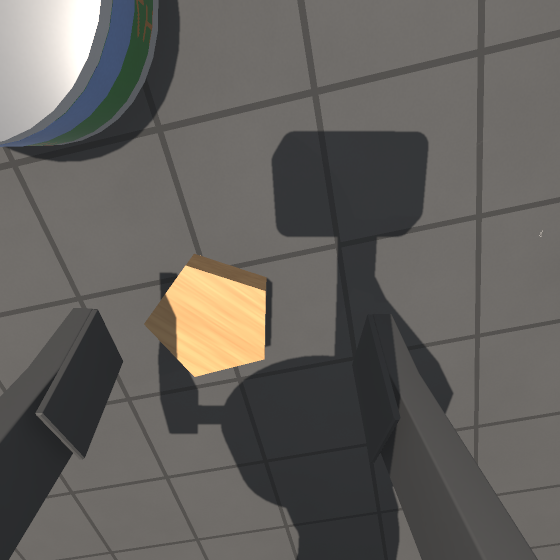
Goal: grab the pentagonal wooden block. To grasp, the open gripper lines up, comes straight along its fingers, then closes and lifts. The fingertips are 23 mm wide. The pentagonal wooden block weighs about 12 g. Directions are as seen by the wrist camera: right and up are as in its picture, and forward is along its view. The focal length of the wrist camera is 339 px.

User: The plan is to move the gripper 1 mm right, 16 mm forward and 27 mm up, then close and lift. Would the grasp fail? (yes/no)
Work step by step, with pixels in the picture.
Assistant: Open fingertips: (140, 246) and (352, 251)
Their height above the table: 16 mm
Way in: clear.
The fingers overlap it by 2 mm from their tips.
They only catch its edge, so the first finger pushes it aside.
Answer: yes

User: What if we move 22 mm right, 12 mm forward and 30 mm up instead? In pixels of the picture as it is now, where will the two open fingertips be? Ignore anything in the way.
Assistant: (201, 234) and (419, 239)

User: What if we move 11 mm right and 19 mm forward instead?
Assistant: (172, 327) and (378, 331)

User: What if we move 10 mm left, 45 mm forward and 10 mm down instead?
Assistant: (141, 342) and (310, 345)

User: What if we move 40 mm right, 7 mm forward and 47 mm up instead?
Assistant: (255, 176) and (483, 182)
